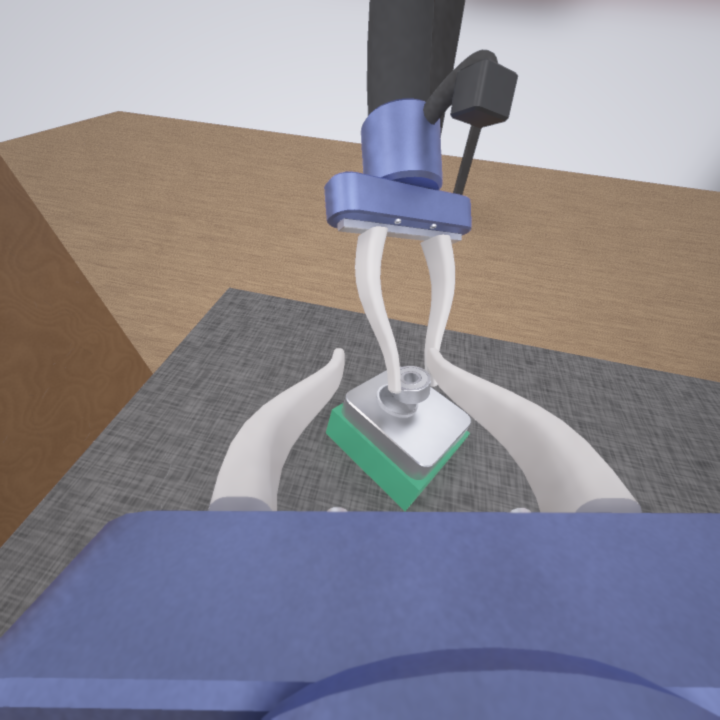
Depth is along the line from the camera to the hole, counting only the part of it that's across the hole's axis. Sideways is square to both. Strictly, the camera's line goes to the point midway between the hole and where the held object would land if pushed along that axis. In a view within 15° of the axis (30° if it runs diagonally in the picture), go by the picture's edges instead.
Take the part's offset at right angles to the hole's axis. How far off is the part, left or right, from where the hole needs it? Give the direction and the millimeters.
7 mm right
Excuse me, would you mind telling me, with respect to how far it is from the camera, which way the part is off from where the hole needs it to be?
Too far from the camera
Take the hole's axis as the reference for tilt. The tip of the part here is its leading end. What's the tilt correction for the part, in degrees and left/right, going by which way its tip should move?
18° left
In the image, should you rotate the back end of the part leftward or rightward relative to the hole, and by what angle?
Rightward, 18°
